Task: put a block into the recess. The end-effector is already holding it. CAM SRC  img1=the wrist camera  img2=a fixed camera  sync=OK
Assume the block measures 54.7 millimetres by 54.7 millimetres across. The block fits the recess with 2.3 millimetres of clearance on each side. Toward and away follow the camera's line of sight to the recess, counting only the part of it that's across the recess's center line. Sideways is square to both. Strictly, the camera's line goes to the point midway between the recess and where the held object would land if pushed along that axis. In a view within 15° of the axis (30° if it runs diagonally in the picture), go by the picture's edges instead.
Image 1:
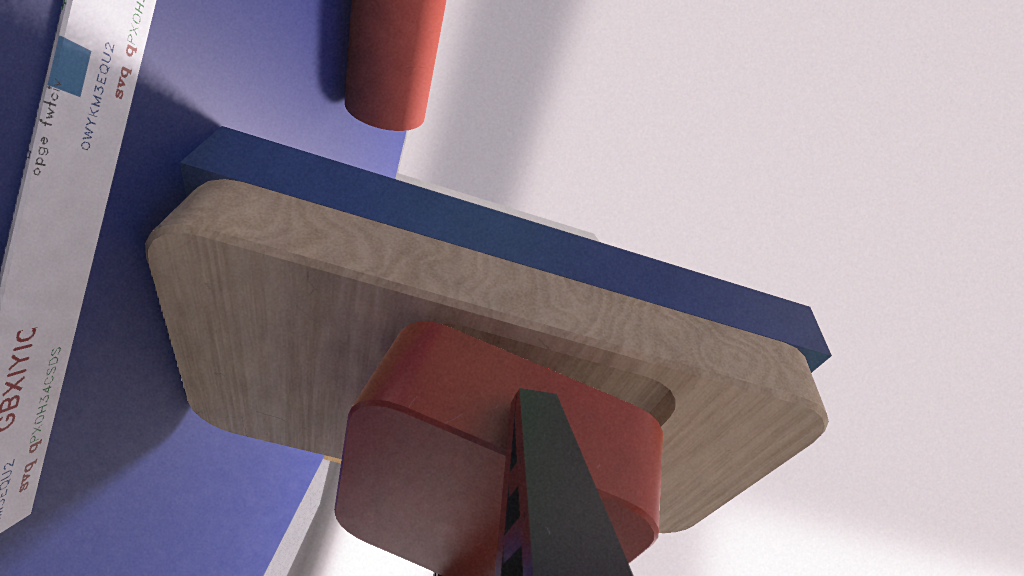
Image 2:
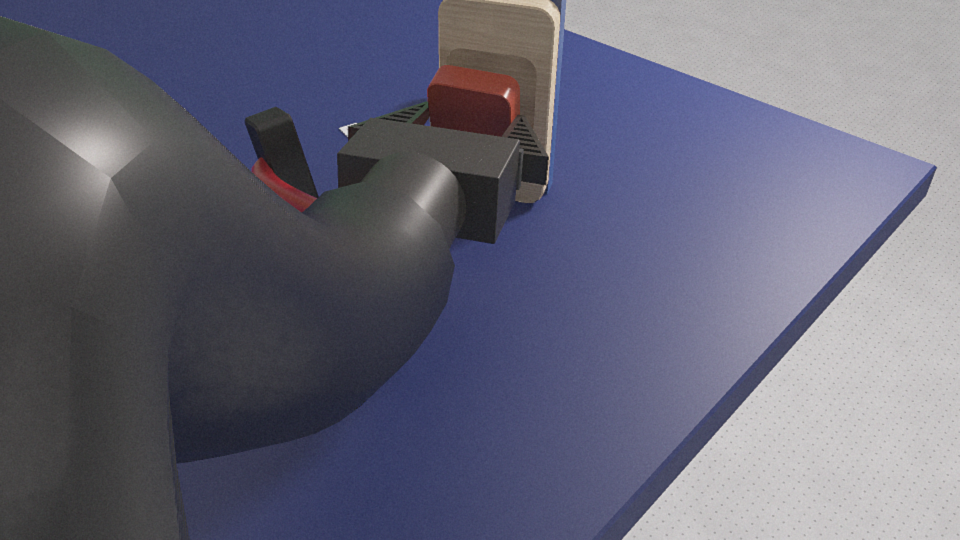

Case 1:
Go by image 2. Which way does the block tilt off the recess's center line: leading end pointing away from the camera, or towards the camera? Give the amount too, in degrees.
10 degrees towards
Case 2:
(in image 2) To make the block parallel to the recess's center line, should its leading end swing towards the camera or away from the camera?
Away
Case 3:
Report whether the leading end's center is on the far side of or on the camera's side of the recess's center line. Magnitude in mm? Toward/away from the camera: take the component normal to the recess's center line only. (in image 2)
6 mm to the far side
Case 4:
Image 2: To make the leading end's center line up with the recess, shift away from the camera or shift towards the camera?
Towards
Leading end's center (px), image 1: [501, 439]
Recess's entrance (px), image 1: [515, 426]
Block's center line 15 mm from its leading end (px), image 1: [480, 502]
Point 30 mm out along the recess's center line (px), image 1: [499, 562]
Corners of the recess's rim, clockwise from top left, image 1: [410, 311], [696, 390], [585, 504], [378, 454]
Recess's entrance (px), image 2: [490, 94]
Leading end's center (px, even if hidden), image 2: [479, 104]
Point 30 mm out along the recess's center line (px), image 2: [477, 117]
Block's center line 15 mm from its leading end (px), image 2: [472, 118]
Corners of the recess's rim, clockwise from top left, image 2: [446, 45], [537, 59], [532, 141], [446, 127]
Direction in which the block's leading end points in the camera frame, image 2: [0.32, -0.72, 0.62]
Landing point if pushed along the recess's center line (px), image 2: [482, 99]
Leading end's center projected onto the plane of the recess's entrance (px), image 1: [505, 411]
